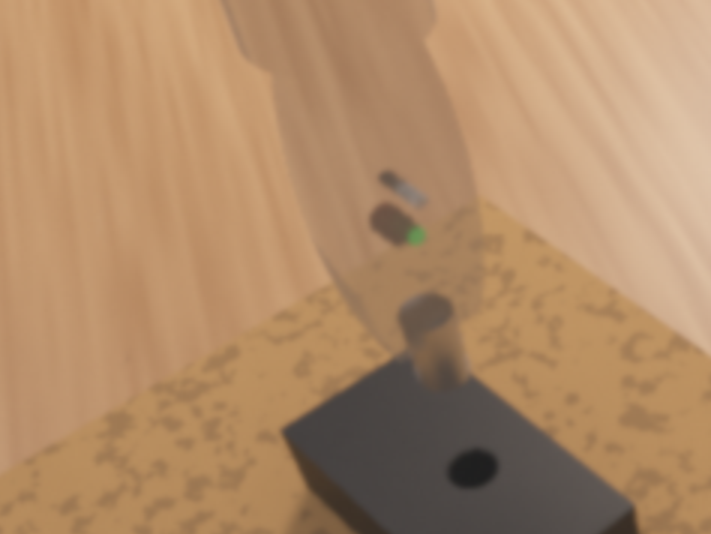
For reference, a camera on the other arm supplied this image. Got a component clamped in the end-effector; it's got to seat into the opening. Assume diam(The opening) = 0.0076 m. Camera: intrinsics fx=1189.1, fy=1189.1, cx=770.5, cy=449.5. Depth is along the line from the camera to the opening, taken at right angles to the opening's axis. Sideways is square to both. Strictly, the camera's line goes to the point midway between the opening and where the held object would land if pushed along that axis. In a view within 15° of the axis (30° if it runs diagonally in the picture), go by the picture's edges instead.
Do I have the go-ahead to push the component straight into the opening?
Yes. It's lined up and straight, so guide it straight in.
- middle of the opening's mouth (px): (472, 468)
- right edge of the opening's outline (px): (497, 461)
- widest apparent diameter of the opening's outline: 51 px
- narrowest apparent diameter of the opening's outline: 37 px
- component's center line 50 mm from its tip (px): (347, 54)
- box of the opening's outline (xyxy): [447, 449, 497, 487]
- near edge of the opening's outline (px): (478, 486)
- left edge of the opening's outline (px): (448, 475)
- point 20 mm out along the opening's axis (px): (446, 379)
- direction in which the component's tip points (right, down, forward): [0.00, 0.64, 0.77]
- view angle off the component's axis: 45°
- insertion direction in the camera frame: [-0.01, 0.64, 0.77]
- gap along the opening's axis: 21.2 mm
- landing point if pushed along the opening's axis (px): (472, 468)
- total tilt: 0°
